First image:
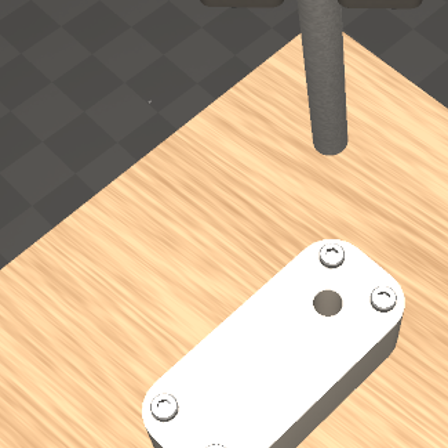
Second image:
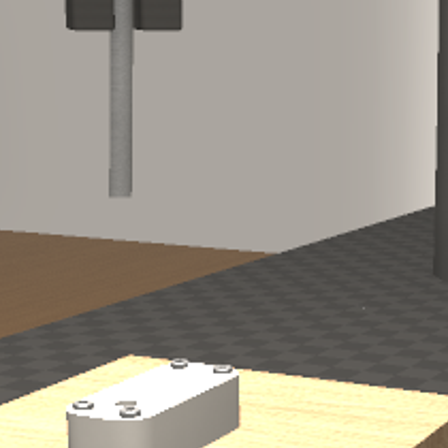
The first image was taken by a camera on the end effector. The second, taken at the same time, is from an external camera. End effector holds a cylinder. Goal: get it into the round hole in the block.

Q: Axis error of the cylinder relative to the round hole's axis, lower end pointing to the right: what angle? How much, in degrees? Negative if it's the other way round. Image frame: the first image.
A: 4
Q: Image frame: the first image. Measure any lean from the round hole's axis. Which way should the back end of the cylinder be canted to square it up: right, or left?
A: It should be canted right.
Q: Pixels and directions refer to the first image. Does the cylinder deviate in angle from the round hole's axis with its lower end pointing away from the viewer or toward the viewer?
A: away
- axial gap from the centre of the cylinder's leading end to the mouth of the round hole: 54 mm
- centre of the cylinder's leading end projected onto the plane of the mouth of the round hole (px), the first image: (322, 296)
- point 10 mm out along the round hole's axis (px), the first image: (329, 280)
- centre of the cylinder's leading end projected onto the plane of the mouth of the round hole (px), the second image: (131, 404)
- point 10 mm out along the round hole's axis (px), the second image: (124, 366)
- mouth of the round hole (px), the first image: (327, 303)
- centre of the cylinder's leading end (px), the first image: (330, 140)
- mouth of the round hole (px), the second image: (126, 403)
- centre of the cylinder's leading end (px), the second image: (120, 197)
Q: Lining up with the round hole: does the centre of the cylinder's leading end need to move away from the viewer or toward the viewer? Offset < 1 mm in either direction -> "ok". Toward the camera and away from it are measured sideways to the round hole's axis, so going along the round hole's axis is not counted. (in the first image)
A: toward
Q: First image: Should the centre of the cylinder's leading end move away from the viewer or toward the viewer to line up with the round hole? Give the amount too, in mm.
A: toward, 1 mm
